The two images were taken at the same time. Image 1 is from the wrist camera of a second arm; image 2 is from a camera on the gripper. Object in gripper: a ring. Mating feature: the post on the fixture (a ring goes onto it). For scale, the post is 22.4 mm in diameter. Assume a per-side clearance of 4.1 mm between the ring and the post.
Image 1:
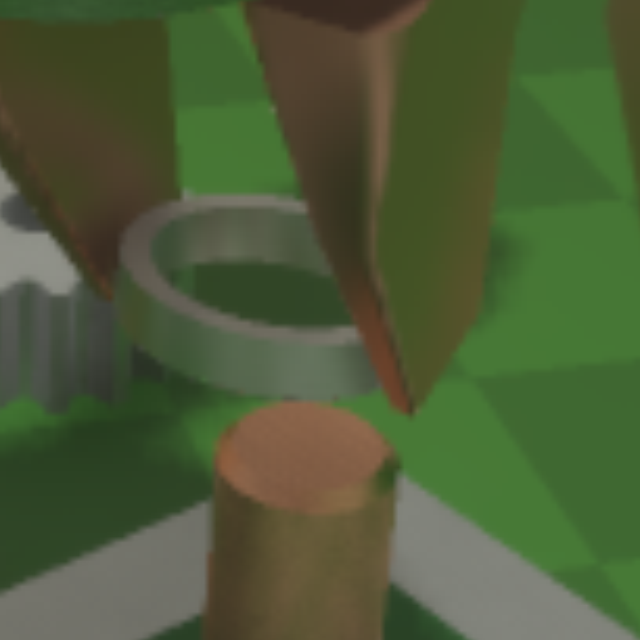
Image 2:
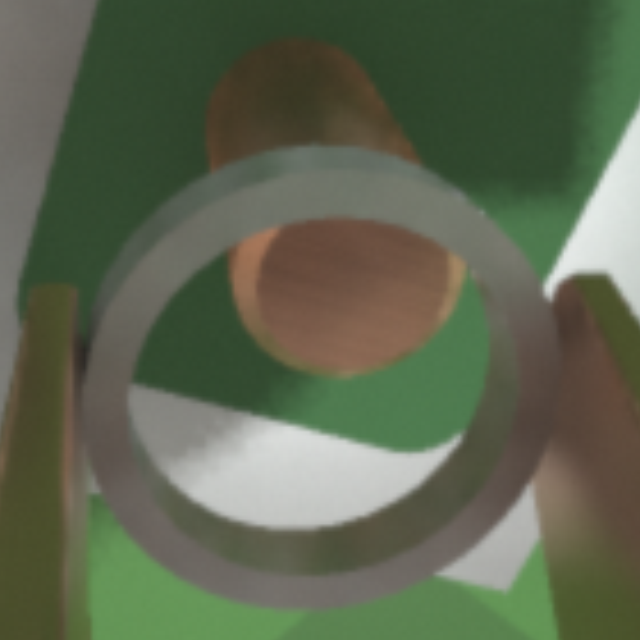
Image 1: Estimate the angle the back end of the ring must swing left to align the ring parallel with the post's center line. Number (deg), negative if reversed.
4
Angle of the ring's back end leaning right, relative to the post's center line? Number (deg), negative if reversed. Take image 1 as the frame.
4
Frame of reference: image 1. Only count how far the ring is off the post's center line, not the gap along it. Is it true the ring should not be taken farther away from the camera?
Yes
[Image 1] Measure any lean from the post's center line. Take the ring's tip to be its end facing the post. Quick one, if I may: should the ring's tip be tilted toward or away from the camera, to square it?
Away
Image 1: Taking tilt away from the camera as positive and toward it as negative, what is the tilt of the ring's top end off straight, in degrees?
+4°
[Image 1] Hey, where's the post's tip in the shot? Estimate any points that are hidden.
(308, 444)
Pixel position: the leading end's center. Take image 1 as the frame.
(269, 320)
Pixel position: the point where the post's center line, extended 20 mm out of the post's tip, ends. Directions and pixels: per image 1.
(320, 305)
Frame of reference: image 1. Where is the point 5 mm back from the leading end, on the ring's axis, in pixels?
(274, 284)
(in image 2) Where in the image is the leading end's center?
(309, 370)
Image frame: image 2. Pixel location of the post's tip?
(353, 284)
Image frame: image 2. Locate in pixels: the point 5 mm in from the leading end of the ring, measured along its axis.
(319, 396)
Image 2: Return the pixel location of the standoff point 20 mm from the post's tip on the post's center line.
(394, 390)
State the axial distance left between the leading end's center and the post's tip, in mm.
16 mm
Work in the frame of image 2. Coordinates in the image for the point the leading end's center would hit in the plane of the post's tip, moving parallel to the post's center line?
(286, 289)
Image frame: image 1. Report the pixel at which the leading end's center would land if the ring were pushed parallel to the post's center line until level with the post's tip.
(261, 428)
